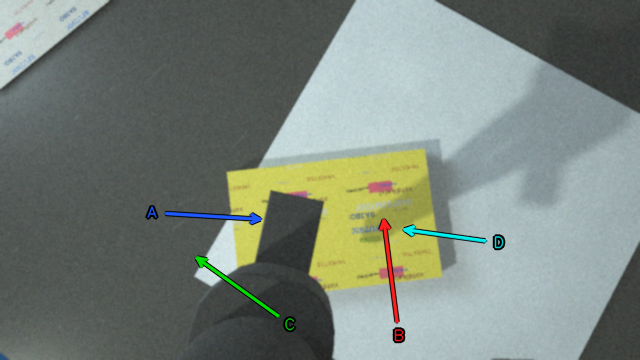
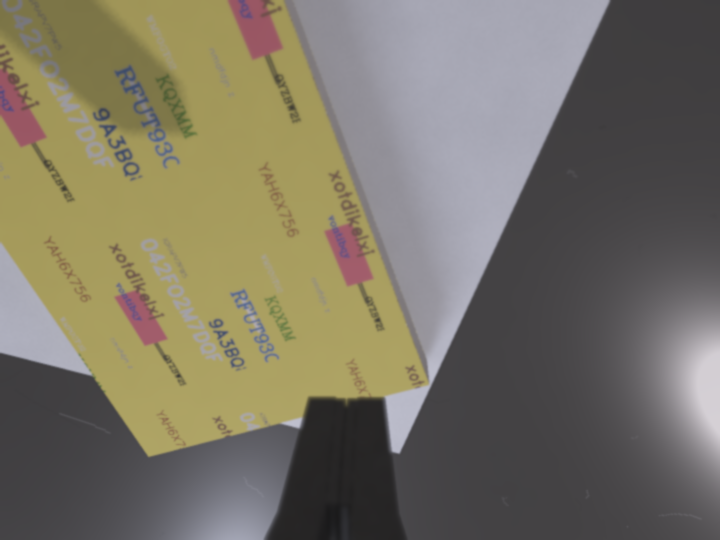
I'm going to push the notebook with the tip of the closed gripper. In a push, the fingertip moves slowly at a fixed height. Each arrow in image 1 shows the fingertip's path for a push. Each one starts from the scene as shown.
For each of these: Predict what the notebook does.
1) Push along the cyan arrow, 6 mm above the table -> It slides along with almost no turn.
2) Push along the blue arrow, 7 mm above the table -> It slides along with almost no turn.
